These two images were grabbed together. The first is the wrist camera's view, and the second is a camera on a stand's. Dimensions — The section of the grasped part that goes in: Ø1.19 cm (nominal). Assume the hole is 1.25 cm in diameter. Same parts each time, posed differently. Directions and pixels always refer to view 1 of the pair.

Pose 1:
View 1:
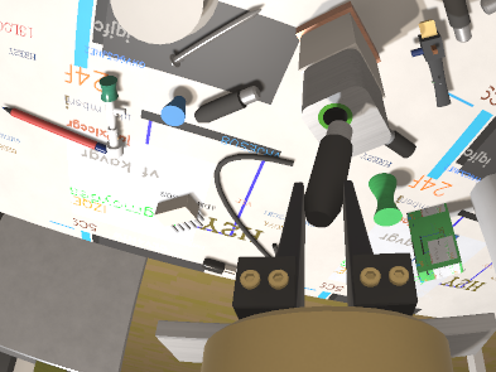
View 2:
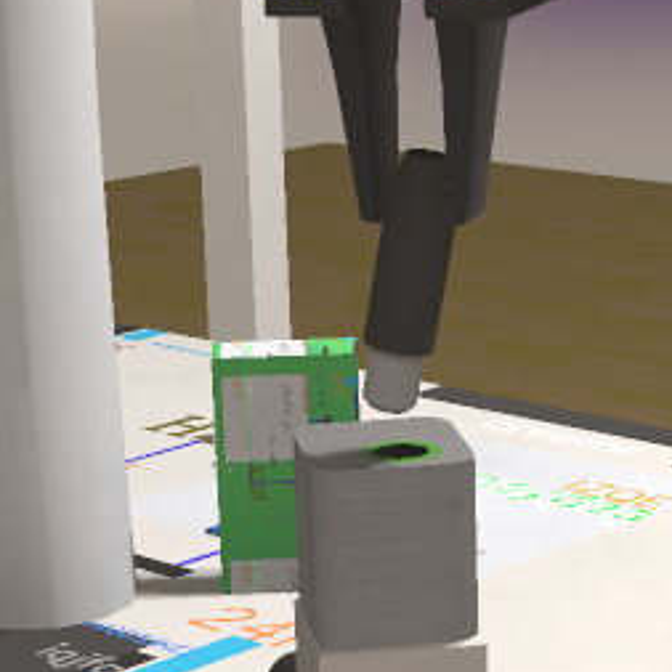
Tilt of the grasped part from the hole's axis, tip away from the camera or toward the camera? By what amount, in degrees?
0°
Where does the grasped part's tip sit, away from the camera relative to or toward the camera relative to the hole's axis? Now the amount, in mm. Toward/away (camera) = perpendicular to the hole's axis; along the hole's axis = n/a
0.9 mm toward
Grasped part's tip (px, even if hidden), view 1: (340, 127)
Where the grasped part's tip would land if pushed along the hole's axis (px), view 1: (339, 115)

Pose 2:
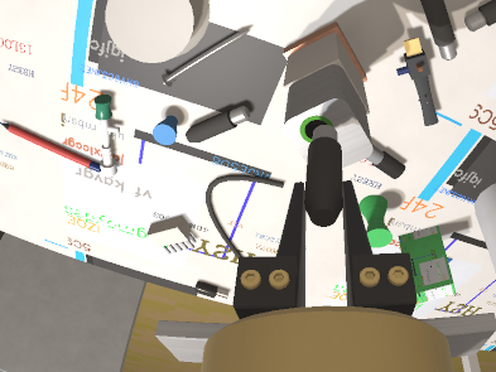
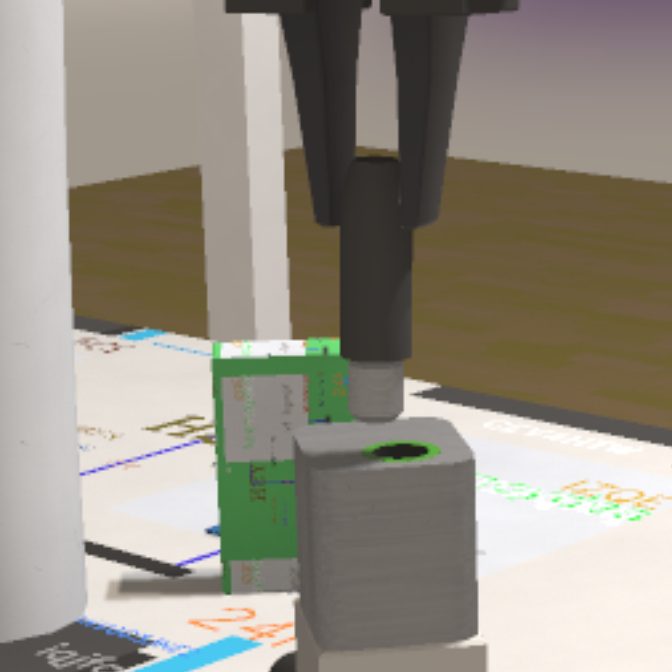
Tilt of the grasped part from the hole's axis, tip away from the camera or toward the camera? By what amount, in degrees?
1° toward
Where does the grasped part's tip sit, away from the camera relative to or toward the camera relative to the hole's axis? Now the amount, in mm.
3.8 mm toward
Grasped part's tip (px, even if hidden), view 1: (325, 132)
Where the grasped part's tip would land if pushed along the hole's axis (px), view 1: (325, 123)

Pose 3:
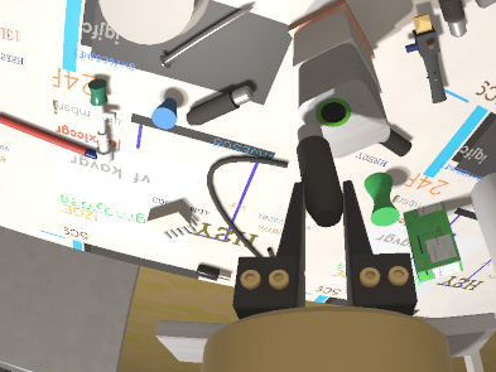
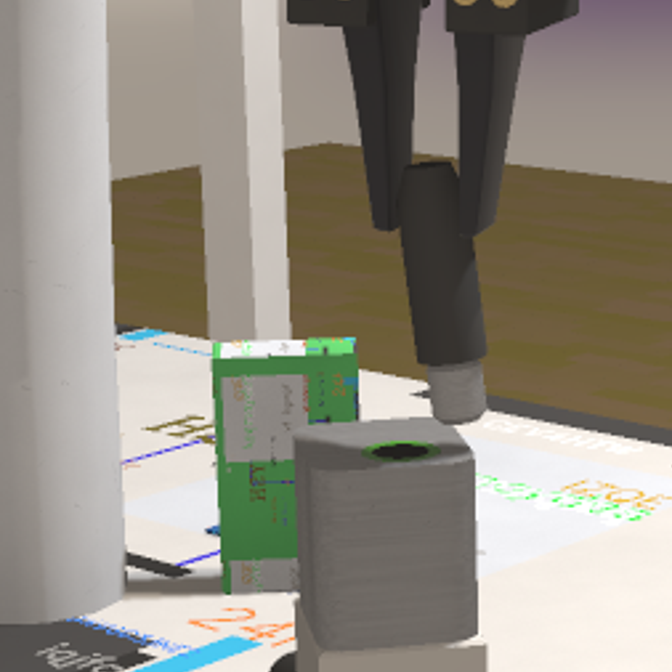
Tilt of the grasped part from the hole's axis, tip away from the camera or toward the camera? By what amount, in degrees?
1° away
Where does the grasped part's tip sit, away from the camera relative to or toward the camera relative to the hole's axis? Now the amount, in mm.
5.1 mm away
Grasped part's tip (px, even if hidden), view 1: (309, 130)
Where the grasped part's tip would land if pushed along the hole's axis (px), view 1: (308, 123)

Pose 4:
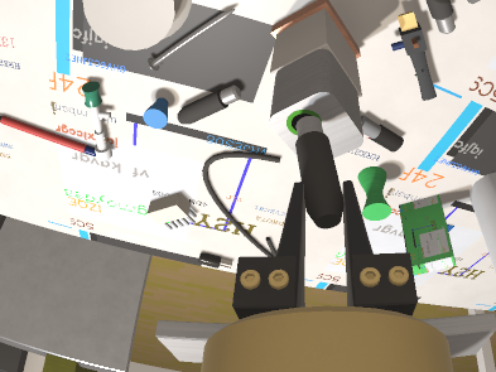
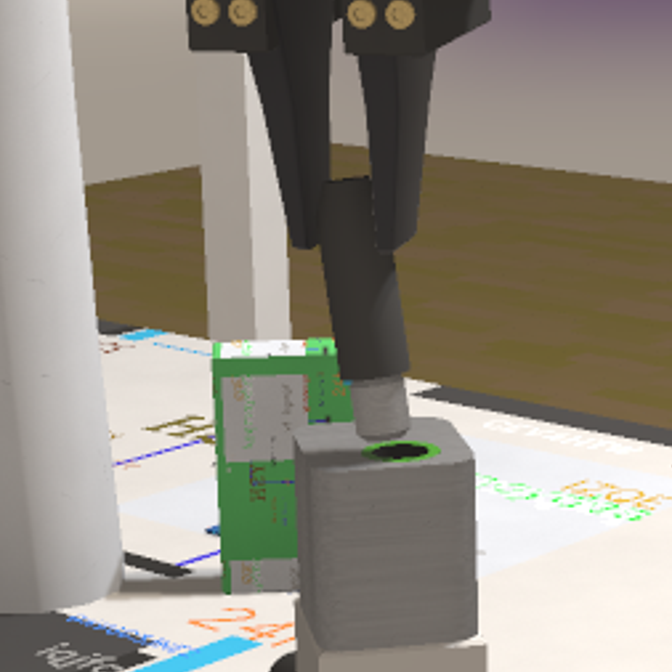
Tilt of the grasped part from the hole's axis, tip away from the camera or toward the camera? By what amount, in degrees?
2° toward
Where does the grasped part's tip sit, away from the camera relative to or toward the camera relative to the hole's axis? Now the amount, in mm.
3.7 mm toward
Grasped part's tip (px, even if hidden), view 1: (308, 122)
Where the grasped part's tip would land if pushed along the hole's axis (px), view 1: (308, 117)
